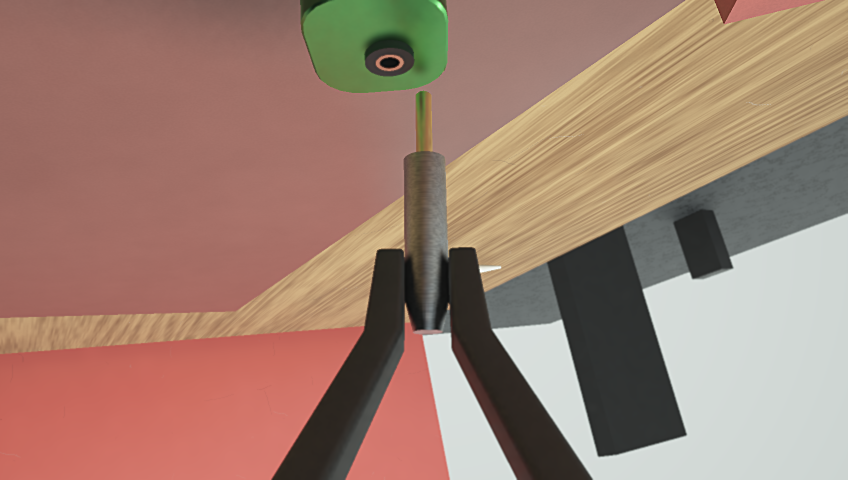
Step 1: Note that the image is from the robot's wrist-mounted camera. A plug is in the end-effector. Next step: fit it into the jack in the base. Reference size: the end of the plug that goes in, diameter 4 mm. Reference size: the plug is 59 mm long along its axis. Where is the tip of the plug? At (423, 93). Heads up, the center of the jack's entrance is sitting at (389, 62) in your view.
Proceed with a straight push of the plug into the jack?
No. Swing the plug's back end 3.3 degrees to the right, pivoting on its tip. Move the plug 7 mm to the left and 12 mm toward the viewer. Then push it straight in.
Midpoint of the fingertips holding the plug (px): (426, 262)
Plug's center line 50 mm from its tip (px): (426, 290)
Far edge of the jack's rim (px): (390, 68)
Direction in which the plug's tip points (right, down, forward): [-0.02, -0.95, 0.30]
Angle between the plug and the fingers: 21.0 degrees
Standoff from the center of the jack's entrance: 1 mm
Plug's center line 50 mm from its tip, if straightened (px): (439, 290)
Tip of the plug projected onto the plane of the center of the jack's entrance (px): (422, 88)
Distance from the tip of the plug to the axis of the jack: 14 mm
